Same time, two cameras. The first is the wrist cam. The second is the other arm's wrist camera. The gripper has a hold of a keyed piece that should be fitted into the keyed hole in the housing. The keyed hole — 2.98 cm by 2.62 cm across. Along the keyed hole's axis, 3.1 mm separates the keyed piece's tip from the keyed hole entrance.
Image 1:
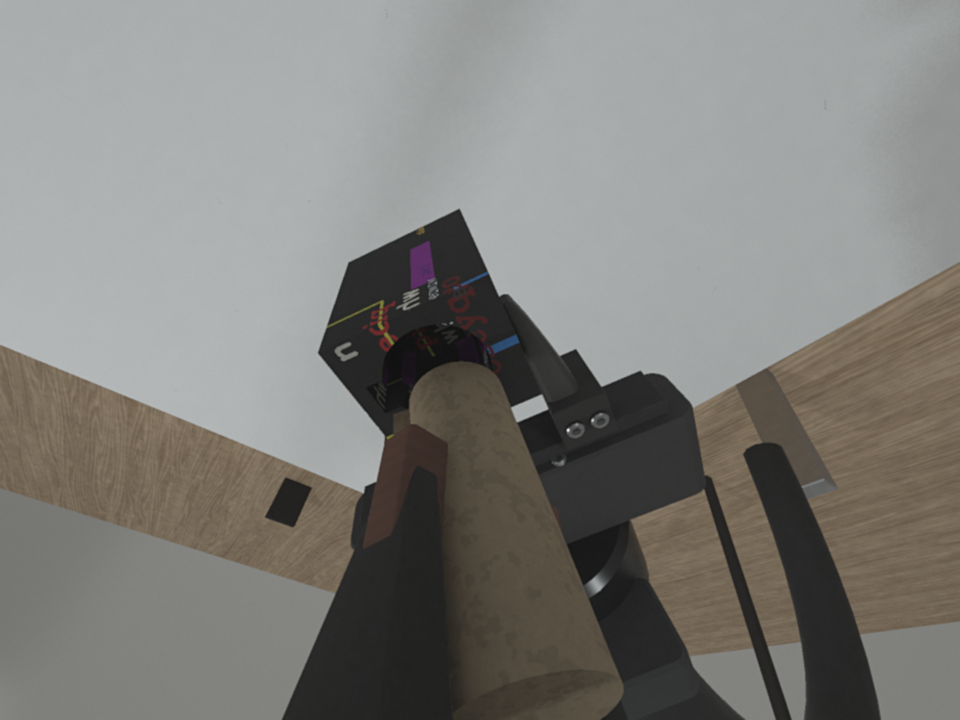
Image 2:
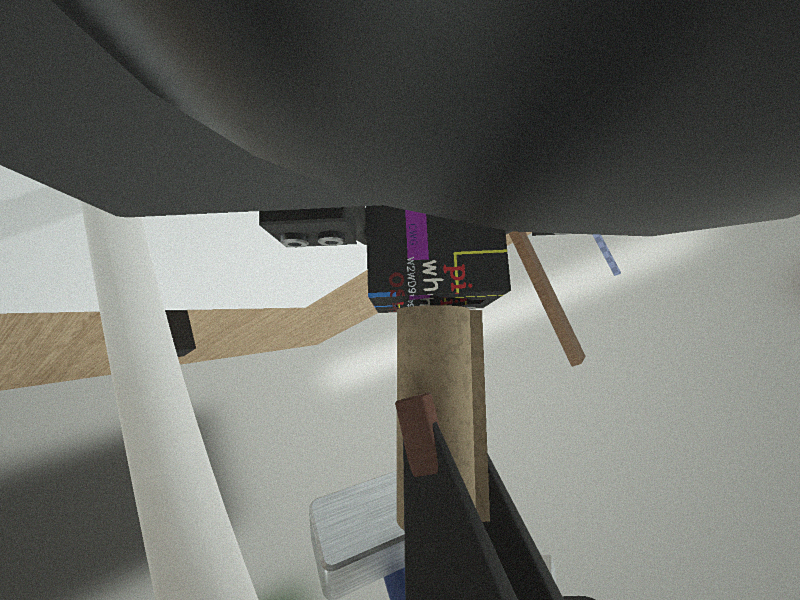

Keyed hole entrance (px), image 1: (438, 373)
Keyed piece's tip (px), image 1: (457, 402)
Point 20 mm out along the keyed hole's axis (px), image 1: (444, 431)
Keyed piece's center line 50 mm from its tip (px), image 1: (507, 619)
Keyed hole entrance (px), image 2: (433, 304)
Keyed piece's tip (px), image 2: (432, 310)
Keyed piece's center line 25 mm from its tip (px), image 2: (434, 391)
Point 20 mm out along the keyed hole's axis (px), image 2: (437, 363)
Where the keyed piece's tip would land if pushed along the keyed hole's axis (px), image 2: (432, 300)
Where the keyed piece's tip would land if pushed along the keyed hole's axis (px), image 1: (456, 394)

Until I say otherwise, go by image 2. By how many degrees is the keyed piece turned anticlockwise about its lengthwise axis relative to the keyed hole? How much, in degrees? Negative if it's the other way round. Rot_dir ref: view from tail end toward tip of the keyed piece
-7.1

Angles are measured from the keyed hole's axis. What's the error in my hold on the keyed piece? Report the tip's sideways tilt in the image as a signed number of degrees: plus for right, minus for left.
2.6°

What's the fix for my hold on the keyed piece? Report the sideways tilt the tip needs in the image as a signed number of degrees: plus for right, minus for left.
-2.6°

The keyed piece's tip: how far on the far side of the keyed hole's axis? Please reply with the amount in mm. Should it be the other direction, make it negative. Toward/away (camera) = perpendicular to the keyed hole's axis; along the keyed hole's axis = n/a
-7.8

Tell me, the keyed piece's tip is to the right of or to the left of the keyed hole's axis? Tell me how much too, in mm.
Left, 0.4 mm
